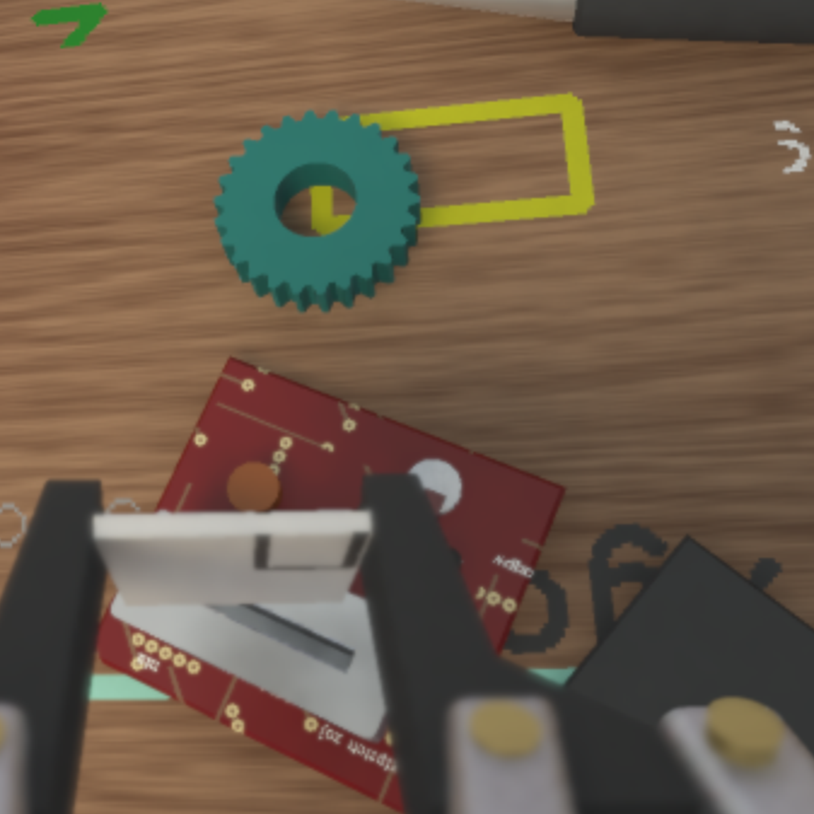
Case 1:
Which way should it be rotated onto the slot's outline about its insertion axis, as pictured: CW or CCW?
CW
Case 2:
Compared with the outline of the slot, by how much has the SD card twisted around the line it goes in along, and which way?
Anticlockwise, 26.7°.
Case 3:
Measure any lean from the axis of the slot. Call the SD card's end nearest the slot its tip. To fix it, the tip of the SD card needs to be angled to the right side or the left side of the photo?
It needs to be angled to the right side.
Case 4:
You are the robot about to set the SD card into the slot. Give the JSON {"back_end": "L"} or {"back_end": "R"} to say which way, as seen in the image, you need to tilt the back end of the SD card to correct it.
{"back_end": "L"}
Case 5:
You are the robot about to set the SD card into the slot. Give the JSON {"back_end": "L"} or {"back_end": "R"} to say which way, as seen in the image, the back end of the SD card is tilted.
{"back_end": "R"}
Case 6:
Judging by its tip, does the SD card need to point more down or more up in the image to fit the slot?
up
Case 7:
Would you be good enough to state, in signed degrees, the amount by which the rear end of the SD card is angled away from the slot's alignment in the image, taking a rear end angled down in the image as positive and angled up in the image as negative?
-1.9°
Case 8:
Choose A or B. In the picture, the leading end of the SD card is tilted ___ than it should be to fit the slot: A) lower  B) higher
A
